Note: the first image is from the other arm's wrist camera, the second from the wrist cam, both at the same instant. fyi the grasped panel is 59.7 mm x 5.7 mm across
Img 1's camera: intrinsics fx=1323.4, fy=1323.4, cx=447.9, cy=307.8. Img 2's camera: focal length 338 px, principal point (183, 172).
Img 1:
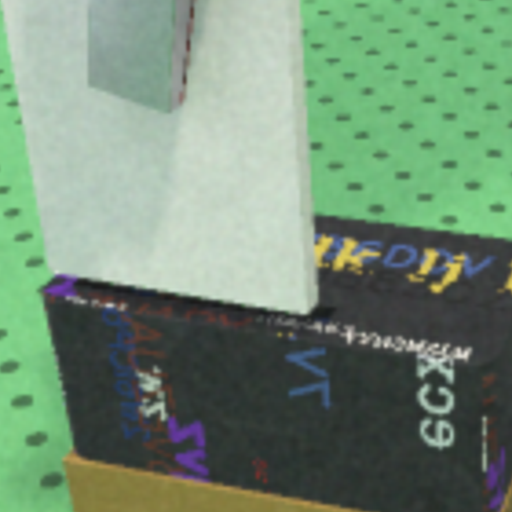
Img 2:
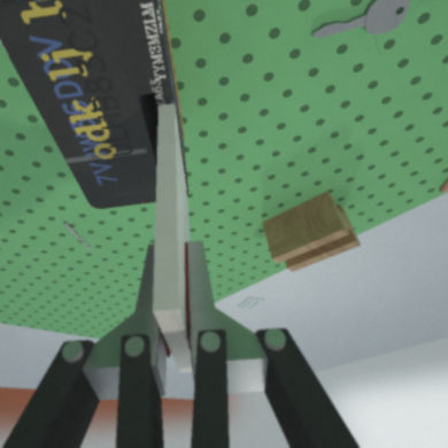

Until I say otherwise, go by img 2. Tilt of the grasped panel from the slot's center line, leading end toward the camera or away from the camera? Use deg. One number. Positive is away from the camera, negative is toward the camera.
0
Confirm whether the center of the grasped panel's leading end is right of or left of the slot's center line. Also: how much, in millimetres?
6.5 mm right
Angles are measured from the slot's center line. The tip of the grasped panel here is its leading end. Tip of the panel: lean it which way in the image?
Left
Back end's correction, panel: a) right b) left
a
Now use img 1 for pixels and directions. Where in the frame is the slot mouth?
(201, 296)
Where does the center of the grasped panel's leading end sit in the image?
(181, 287)
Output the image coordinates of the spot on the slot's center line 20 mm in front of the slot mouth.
(190, 215)
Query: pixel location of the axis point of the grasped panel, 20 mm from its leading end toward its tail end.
(170, 201)
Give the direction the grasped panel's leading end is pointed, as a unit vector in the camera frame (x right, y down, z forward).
[0.00, 0.86, 0.51]
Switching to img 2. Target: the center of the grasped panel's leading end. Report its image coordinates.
(175, 161)
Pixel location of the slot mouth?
(159, 151)
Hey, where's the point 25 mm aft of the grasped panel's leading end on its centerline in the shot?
(176, 209)
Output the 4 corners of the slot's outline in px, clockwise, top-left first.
(138, 95), (154, 93), (176, 192), (163, 194)
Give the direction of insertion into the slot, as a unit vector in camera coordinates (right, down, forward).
[-0.07, -0.74, 0.67]
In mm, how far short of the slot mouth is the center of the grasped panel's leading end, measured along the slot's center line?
6.1 mm
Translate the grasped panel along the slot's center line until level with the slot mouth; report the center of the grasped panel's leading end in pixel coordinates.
(174, 151)
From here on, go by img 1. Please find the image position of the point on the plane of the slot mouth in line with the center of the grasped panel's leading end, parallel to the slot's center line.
(184, 311)
